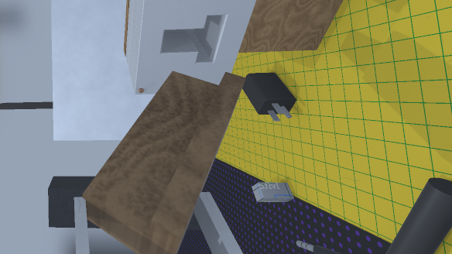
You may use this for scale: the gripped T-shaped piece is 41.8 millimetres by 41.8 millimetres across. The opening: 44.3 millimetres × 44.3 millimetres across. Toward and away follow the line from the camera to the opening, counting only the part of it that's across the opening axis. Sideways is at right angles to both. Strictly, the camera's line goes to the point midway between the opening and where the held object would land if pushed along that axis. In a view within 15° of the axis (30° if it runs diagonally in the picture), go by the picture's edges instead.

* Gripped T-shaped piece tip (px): [201, 92]
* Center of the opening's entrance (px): [190, 41]
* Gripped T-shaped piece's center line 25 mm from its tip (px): [189, 114]
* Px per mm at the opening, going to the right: 1.3
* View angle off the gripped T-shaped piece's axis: 38°
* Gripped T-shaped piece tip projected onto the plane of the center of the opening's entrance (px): [178, 47]
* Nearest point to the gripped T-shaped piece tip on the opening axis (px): [217, 86]
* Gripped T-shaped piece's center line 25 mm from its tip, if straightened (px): [215, 120]
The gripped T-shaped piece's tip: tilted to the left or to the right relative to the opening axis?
Right
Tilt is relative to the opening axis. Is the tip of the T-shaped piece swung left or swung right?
It's swung right.
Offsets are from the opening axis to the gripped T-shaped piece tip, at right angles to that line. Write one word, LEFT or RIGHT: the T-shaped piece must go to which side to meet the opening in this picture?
RIGHT
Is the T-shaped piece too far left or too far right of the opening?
left
